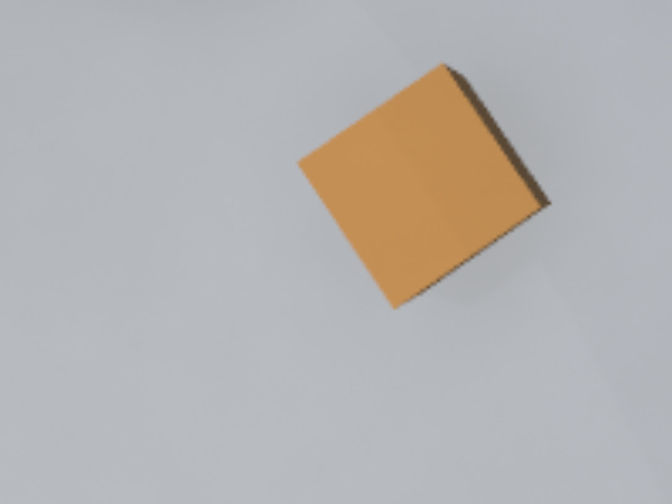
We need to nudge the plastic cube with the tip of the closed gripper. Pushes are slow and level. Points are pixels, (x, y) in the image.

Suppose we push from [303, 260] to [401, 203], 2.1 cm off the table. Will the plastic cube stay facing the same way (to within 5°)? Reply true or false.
true
